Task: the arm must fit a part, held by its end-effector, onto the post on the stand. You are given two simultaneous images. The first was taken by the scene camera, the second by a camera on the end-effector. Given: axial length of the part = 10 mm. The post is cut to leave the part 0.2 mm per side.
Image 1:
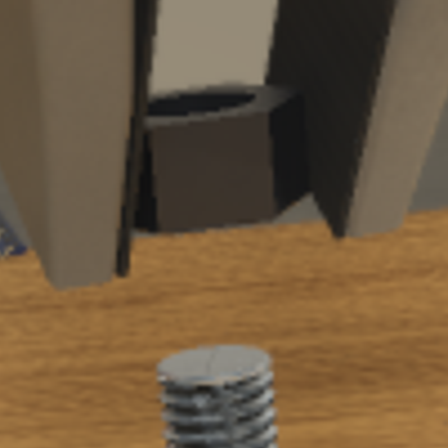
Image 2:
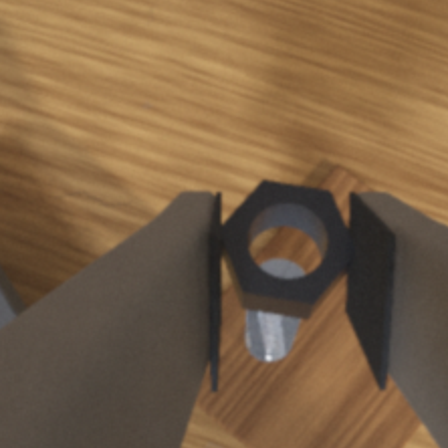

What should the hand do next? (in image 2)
It's lined up and straight, so guide it straight on.
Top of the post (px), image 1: (213, 360)
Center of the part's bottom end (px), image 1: (200, 209)
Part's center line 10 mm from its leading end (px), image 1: (191, 106)
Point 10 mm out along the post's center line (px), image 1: (205, 262)
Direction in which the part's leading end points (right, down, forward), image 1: [0.12, 0.92, 0.38]
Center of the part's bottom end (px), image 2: (284, 260)
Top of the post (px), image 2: (279, 286)
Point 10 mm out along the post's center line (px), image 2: (282, 270)
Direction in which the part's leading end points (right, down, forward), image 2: [0.00, 0.31, 0.95]
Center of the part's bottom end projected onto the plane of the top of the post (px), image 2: (279, 286)
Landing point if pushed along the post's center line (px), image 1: (213, 360)
